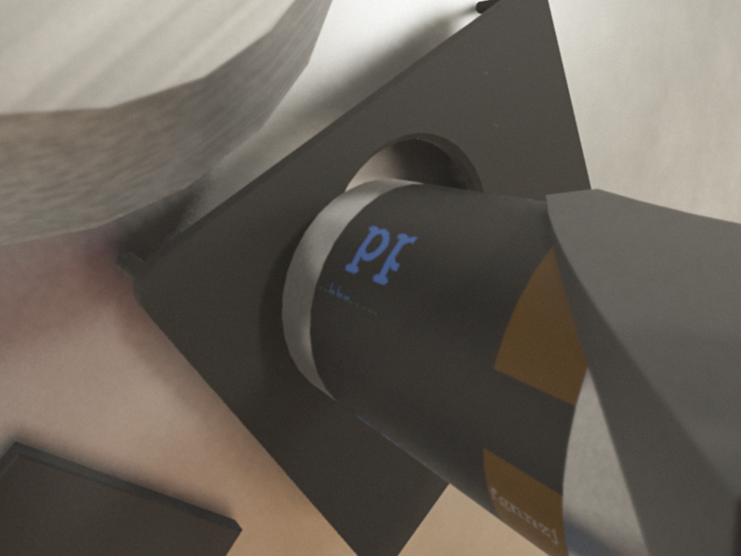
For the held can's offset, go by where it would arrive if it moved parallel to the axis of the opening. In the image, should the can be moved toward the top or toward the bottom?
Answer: Top

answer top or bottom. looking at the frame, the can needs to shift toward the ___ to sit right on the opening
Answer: top

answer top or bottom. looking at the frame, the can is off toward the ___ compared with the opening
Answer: bottom

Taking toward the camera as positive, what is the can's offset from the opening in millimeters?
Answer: 23.7 mm

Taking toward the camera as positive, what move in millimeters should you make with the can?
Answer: -23.7 mm

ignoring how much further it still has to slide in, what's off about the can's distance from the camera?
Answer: it's too close
